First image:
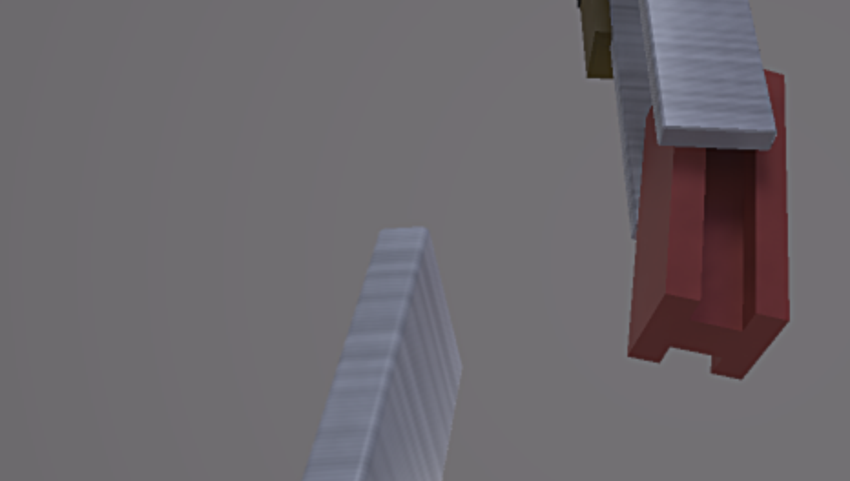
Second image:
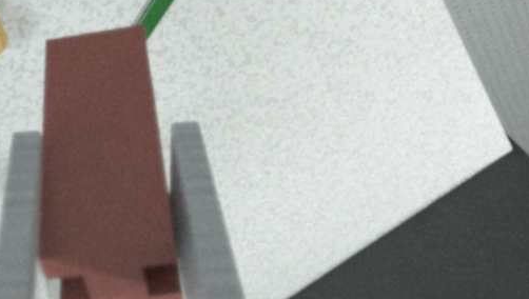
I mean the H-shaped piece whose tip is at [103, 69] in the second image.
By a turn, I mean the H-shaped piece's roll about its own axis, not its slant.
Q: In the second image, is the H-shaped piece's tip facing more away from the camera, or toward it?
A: Away
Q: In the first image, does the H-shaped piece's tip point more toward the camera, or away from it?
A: Toward
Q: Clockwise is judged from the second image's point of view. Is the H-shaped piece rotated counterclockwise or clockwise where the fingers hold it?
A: Counterclockwise
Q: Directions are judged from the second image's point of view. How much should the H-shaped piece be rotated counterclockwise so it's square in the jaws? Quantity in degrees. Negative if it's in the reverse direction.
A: -7
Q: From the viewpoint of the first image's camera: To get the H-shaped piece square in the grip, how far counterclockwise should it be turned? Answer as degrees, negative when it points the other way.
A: 7
